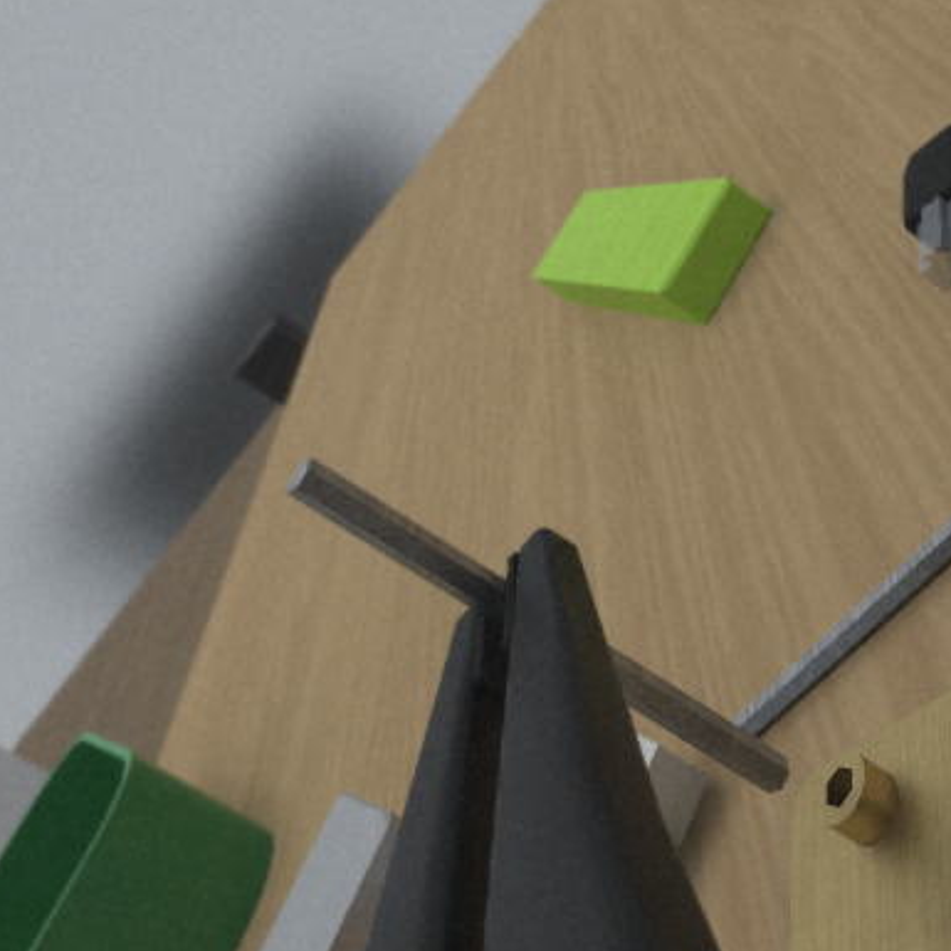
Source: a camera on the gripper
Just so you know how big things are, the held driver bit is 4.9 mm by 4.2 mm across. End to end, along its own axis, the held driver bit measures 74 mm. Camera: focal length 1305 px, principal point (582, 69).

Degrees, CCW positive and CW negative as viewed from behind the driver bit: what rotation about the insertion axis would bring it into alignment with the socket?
-17°
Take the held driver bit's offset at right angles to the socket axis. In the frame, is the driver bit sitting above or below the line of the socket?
Below
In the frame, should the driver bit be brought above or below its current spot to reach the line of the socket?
Above
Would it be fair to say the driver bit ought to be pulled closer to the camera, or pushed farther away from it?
pushed
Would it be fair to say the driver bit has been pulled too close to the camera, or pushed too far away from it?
pulled
